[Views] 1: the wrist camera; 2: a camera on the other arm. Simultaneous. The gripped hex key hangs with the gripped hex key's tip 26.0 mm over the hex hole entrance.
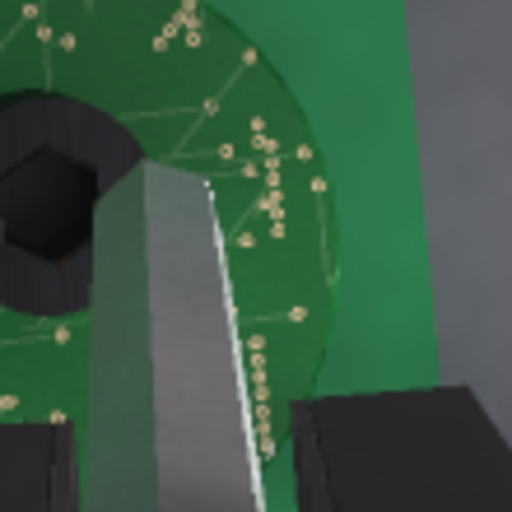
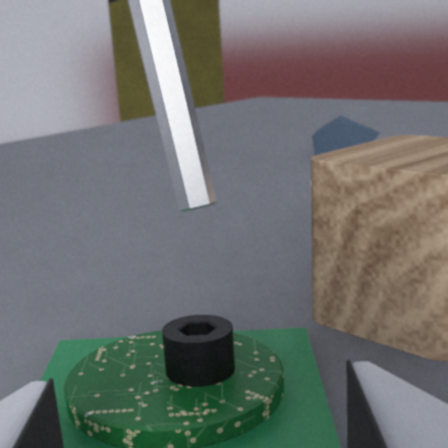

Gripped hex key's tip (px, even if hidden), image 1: [158, 218]
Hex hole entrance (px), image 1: [51, 206]
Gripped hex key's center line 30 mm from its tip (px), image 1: [173, 447]
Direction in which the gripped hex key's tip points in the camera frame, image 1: [-0.03, -0.16, 0.99]
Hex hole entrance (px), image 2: [197, 327]
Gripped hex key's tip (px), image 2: [198, 207]
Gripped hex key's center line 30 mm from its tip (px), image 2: [160, 47]
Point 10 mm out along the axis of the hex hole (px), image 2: [193, 282]
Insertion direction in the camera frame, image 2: [0.06, 0.93, 0.37]
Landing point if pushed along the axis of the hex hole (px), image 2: [207, 332]
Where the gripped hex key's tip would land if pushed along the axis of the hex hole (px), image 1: [84, 172]
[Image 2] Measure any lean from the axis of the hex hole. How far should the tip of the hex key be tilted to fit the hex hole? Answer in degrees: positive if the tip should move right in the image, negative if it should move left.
-9.5°
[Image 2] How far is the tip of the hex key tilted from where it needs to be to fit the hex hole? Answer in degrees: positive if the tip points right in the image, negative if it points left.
+9.5°
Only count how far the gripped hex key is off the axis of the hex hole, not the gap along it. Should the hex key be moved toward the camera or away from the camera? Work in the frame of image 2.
away from the camera
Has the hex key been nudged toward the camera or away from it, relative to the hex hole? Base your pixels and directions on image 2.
Toward it
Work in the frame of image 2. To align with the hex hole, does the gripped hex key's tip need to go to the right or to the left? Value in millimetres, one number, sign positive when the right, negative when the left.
-1.9
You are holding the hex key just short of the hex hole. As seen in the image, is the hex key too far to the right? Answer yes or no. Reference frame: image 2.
Yes
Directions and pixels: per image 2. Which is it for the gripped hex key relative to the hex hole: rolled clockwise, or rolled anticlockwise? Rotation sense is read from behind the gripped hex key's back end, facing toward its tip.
Anticlockwise
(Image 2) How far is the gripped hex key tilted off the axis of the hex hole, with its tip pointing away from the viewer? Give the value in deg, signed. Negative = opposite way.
-11.4
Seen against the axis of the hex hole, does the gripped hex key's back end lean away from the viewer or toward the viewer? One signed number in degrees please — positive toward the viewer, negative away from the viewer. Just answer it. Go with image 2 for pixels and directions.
-11.4
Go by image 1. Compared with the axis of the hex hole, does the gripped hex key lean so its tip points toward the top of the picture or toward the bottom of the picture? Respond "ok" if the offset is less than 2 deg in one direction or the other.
Up
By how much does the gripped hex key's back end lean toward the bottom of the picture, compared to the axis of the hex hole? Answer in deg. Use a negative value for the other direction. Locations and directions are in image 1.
11.0
